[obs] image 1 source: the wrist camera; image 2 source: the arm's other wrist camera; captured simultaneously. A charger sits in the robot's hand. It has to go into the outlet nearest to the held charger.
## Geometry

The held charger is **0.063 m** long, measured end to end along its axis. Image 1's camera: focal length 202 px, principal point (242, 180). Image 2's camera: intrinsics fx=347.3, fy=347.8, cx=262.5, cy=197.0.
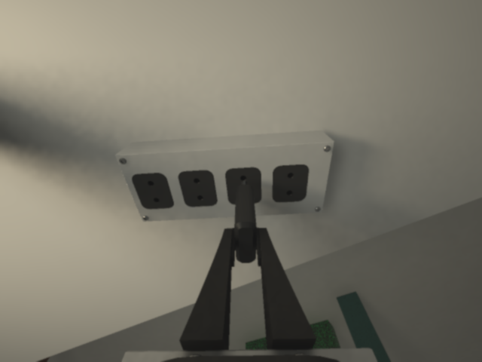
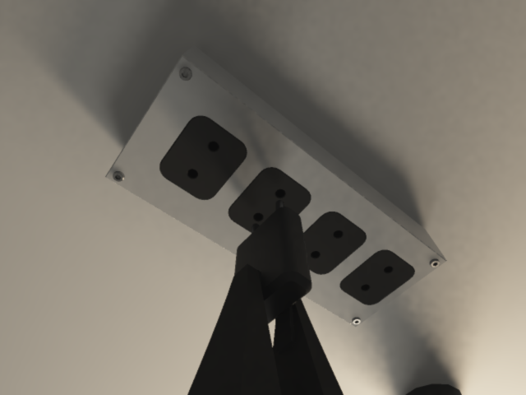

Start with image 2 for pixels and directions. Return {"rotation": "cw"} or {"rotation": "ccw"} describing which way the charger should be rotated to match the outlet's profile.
{"rotation": "ccw"}
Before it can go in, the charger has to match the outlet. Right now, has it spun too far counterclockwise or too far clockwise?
clockwise
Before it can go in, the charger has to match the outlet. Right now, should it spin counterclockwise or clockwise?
counterclockwise
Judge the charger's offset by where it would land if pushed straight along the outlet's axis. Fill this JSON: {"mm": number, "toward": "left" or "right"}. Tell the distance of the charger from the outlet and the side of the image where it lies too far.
{"mm": 1.0, "toward": "left"}
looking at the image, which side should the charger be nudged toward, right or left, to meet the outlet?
right
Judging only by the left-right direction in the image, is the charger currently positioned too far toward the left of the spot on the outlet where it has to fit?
Yes
